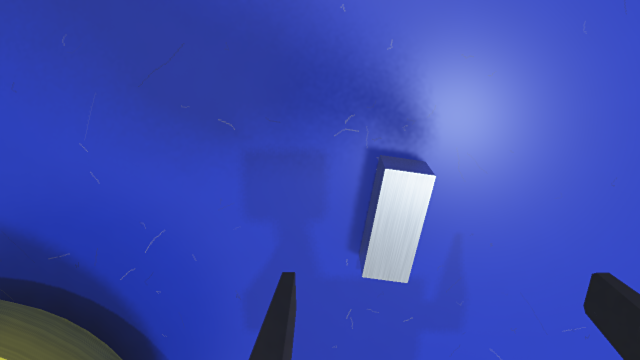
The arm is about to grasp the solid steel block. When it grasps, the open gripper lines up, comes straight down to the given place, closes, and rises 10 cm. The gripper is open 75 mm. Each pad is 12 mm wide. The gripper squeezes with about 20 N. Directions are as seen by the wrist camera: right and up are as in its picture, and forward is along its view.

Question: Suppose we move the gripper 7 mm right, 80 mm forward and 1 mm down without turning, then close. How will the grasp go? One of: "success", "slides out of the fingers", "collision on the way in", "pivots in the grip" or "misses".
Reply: success

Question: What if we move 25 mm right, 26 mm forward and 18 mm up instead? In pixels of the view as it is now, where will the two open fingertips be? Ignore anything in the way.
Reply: (379, 213) and (613, 213)
